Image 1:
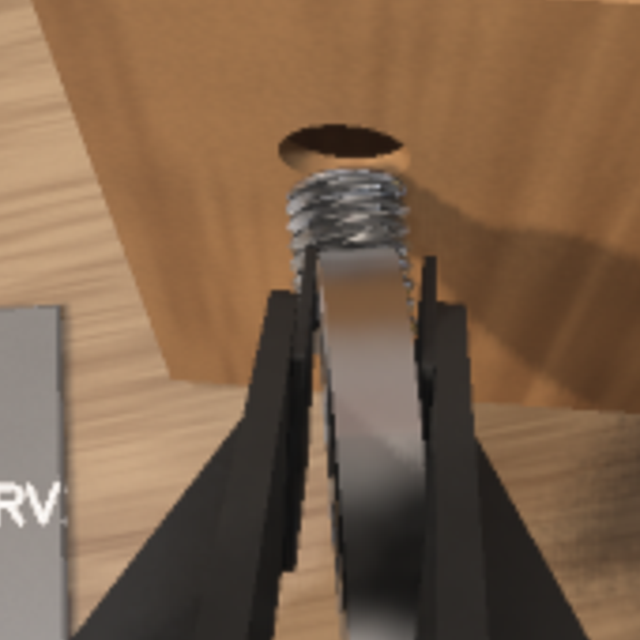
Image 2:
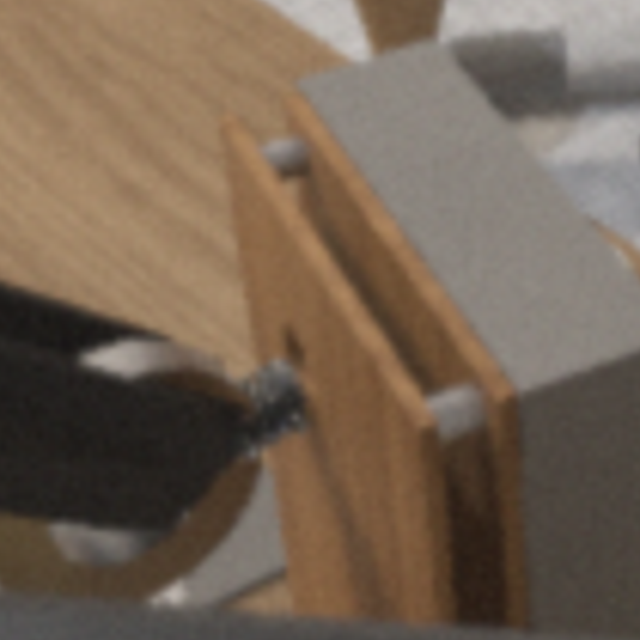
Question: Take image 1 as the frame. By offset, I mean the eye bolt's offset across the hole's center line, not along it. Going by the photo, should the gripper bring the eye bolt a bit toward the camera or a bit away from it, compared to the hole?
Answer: A bit toward the camera, 4.6 mm.
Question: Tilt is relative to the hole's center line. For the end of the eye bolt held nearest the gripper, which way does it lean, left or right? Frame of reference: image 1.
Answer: right
